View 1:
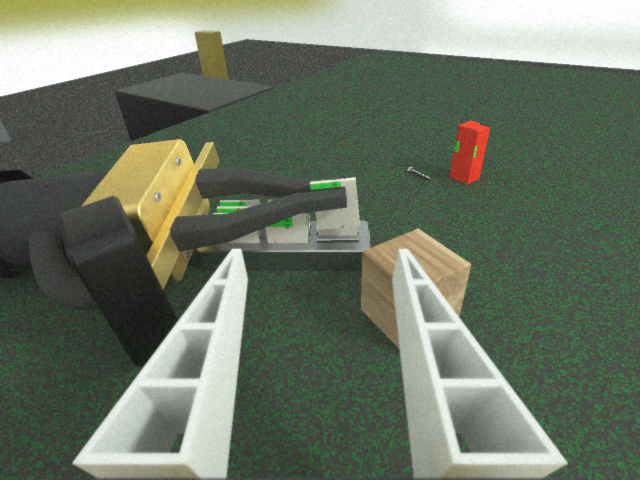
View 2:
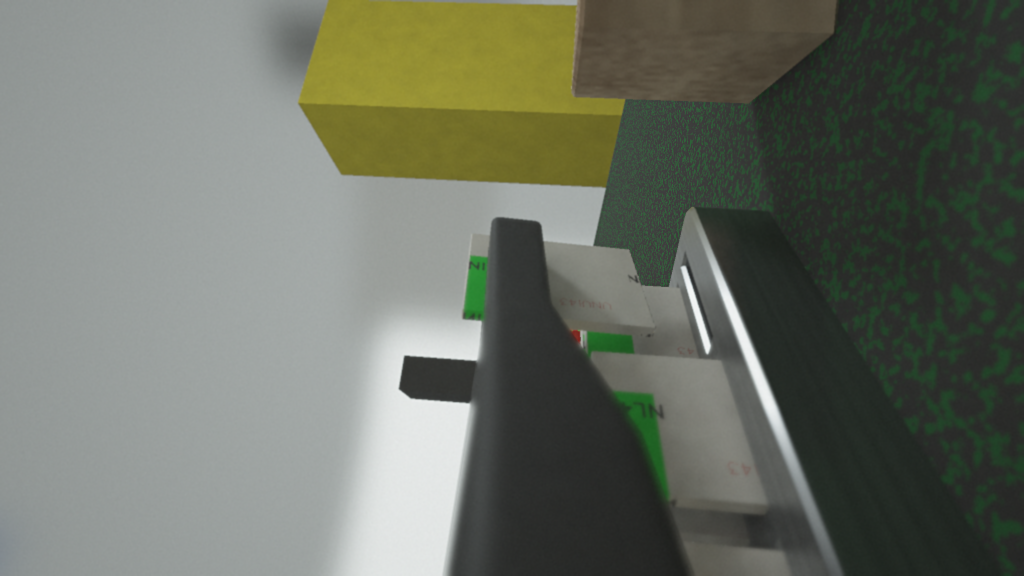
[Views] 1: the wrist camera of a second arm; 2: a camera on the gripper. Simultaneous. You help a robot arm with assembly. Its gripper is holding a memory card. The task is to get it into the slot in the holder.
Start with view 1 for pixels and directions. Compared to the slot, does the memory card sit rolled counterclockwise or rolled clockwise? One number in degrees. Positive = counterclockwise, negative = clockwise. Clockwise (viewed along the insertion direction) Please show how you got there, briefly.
Across its leading end, its midline runs from (318, 228) to (360, 225)
Matched to the slot, that would run from (318, 228) to (360, 225)
So it's rolled about 0°
Answer: 0
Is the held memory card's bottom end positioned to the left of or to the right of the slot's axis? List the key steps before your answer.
Leading end at (339, 227), slot at (337, 240)
Gap along the axis ≈ 9.7 mm
Pushed straight in, it lands at (339, 240)
Its miss has a component of 1.9 px right
Scale that way ≈ 1.7 px/mm
Offset = 1.9 / 1.7 = 1.1 mm
Answer: Right
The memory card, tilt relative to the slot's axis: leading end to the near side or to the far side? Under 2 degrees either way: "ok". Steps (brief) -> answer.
If it were straight, the memory card would be seen about 56° from end-on
It's seen about 50° from end-on
Its tail end leans 56 - 50 = 6° to the near side, so its leading end points to the far side
Answer: Far side
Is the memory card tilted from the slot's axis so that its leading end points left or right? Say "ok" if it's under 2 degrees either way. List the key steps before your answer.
Leading end at (339, 227)
30 mm back along its center line: (333, 183)
If it were straight, that would be at (338, 180)
The difference has a component of 5.6 px left
At about 1.89 px/mm, that's 5.6 / 1.89 = 3.0 mm
Its tail end leans asin(3.0 / 30) = 6° that way, so its leading end points right
Answer: Right
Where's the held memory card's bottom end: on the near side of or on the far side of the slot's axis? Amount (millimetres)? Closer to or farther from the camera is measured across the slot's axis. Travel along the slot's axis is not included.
Near side, 0.2 mm
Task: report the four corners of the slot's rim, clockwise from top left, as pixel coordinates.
(316, 239), (358, 239), (358, 242), (316, 242)
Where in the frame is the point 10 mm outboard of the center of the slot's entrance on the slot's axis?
(337, 226)
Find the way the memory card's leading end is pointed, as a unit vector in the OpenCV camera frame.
[0.14, 0.74, 0.66]
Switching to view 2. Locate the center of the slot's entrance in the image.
(695, 297)
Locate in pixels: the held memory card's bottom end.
(640, 289)
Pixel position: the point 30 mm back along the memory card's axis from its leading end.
(477, 273)
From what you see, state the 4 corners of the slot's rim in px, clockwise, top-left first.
(685, 254), (711, 336), (707, 349), (682, 266)
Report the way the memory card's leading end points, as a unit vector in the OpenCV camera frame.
[0.99, 0.10, 0.07]
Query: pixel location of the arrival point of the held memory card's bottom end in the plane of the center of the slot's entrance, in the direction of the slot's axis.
(694, 292)
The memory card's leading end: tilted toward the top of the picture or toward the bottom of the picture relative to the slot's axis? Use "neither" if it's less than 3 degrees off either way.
neither
